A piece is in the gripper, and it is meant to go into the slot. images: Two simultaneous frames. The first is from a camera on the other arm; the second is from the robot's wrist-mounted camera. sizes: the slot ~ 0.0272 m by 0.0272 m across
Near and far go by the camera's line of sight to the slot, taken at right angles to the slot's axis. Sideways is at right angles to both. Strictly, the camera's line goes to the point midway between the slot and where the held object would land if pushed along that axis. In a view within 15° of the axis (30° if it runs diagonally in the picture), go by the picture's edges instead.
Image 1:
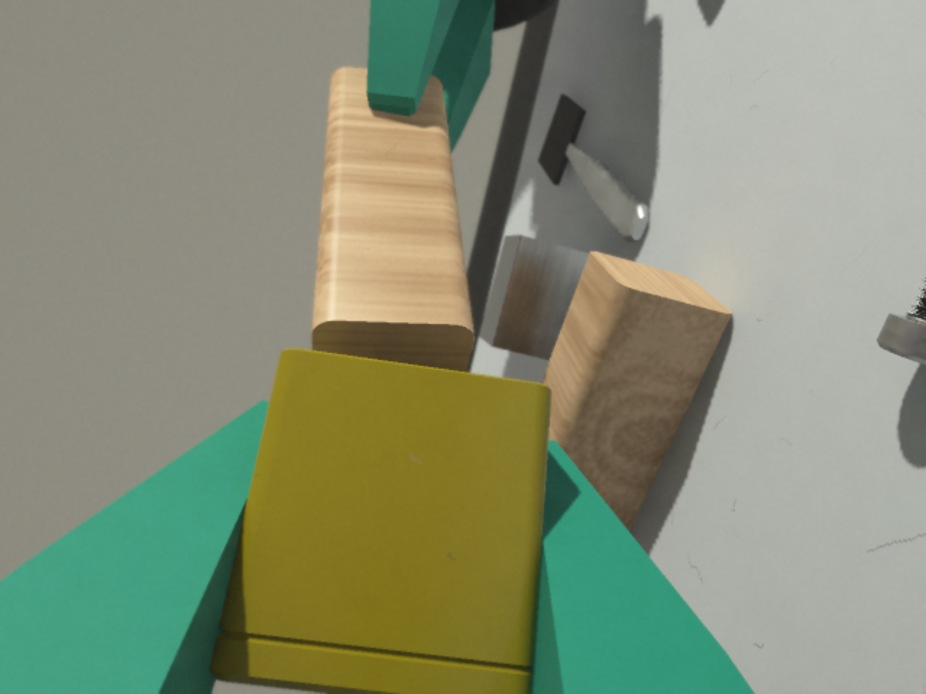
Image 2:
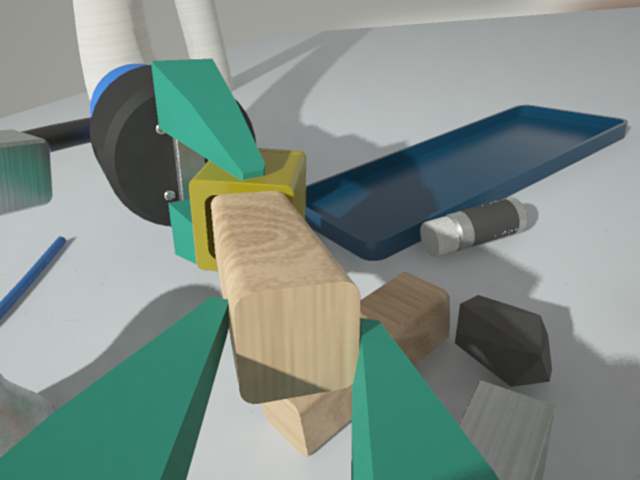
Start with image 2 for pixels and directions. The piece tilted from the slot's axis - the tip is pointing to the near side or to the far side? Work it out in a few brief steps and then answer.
Tip at [251, 228]
50 mm back along its center line: [276, 288]
If it were straight, that would be at [209, 315]
The difference has a component of 43.6 px to the near side
At about 3.12 px/mm, that's 43.6 / 3.12 = 14.0 mm
Its tail end leans asin(14.0 / 50) = 16° that way, so its tip points to the far side
Answer: Far side
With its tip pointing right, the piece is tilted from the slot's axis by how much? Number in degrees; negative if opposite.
-14
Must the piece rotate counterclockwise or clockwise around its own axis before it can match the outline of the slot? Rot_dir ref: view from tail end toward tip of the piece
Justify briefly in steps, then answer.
Across its tip, its midline runs from [213, 231] to [286, 224]
Matched to the slot, that would run from [213, 230] to [286, 226]
So it's rolled about 2° counterclockwise
Answer: Clockwise
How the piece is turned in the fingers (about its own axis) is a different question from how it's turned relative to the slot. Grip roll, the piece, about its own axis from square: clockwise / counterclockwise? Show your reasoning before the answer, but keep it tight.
Across its tip, its midline runs from [213, 231] to [286, 224]
Square in the fingers, that would run from [213, 225] to [286, 230]
So it's rolled about 9° counterclockwise
Answer: Counterclockwise
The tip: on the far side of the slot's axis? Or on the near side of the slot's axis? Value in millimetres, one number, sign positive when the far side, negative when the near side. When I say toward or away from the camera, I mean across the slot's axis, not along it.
-5.9
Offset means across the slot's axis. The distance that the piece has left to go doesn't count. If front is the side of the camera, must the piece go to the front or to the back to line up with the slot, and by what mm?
To the back, 5.9 mm.
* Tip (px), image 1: [390, 374]
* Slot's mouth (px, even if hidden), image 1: [412, 403]
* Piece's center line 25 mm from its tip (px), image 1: [388, 271]
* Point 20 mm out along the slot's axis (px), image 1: [429, 291]
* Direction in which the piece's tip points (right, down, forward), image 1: [0.08, 0.76, -0.64]
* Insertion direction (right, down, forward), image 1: [-0.11, 0.92, -0.37]
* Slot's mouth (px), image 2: [242, 230]
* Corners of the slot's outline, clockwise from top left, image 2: [203, 193], [279, 199], [279, 265], [208, 259]
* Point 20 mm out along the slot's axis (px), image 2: [228, 258]
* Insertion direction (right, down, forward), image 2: [0.09, -0.47, 0.88]
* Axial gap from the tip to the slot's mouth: 5.8 mm
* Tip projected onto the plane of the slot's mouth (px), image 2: [254, 220]
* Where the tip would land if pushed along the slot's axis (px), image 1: [385, 407]
